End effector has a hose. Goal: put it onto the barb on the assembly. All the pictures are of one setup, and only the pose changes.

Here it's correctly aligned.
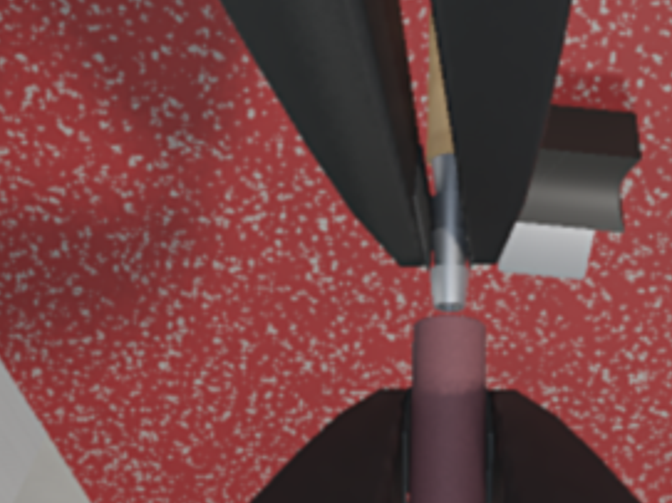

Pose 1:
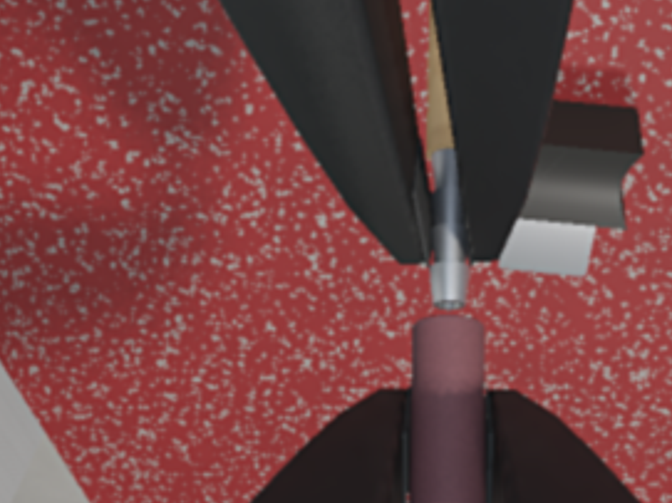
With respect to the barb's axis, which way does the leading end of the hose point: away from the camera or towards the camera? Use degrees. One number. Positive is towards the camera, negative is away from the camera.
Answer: -1

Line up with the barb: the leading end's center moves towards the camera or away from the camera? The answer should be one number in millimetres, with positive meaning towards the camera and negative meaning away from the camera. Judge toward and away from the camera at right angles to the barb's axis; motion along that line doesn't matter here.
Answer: 3

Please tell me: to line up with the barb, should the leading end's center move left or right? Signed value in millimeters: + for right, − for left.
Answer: 0

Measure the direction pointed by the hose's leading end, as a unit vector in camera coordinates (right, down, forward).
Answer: [0.01, -0.95, 0.32]

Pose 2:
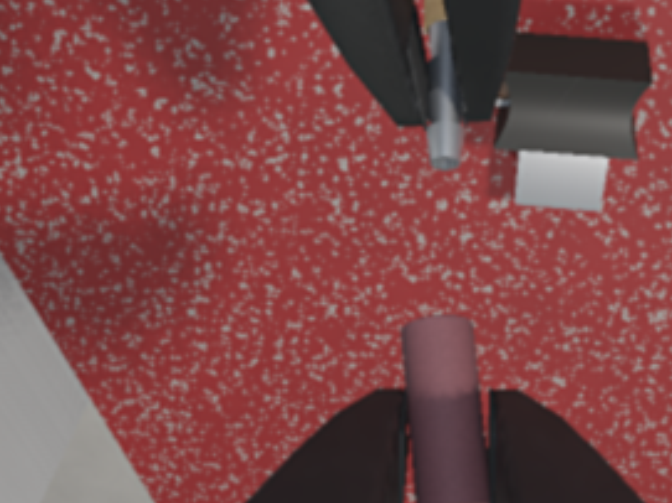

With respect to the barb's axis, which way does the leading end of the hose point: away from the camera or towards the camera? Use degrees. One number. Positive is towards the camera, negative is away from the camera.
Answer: 0

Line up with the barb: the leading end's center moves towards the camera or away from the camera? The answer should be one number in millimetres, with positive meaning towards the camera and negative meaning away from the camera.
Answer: 1

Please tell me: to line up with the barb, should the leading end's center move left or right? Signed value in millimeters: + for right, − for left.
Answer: 1

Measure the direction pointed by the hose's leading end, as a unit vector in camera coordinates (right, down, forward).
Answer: [-0.09, -0.94, 0.32]

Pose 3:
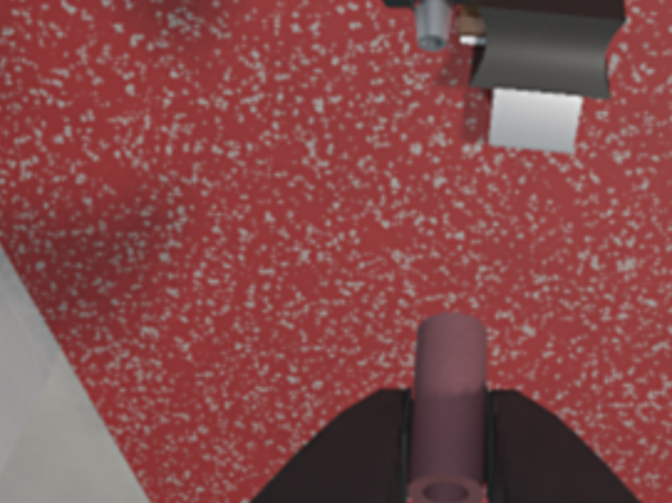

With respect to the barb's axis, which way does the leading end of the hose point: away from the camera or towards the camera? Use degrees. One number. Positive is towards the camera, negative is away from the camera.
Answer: -18

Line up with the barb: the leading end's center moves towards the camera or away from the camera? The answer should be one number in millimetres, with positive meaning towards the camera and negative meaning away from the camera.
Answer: 8

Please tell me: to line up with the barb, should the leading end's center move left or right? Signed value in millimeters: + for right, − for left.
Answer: -4

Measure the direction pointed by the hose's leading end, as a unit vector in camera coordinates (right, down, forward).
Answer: [0.04, -0.80, 0.59]

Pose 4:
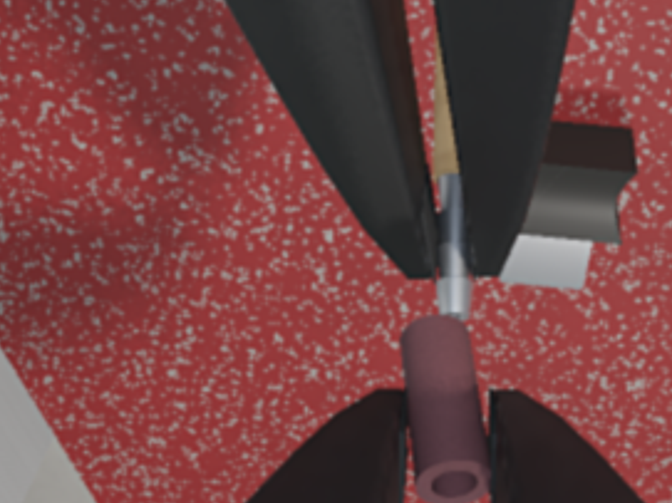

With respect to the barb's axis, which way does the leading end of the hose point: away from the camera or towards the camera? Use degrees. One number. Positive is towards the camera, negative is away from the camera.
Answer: -24

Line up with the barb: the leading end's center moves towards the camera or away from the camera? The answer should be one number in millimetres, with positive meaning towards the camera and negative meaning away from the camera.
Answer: -4

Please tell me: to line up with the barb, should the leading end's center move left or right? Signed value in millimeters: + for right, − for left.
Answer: 3

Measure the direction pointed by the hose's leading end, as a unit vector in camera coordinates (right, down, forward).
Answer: [-0.10, -0.72, 0.68]

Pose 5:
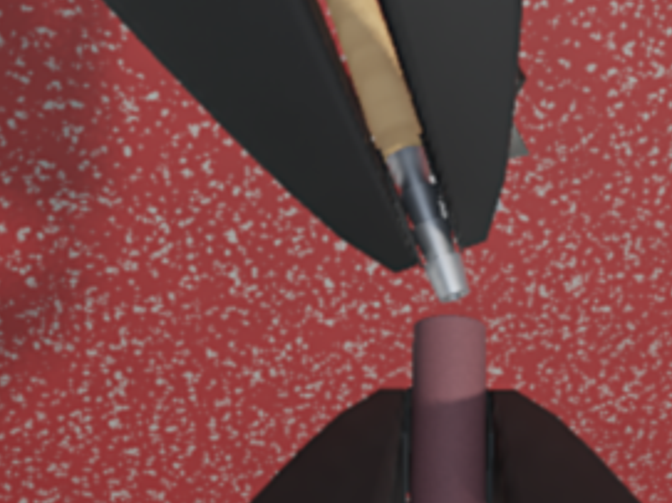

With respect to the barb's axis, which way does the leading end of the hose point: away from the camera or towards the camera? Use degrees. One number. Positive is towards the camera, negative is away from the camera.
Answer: -6

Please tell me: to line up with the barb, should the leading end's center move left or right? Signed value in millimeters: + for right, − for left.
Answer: 2

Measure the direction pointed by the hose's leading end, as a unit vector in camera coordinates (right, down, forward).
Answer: [0.02, -0.95, 0.32]
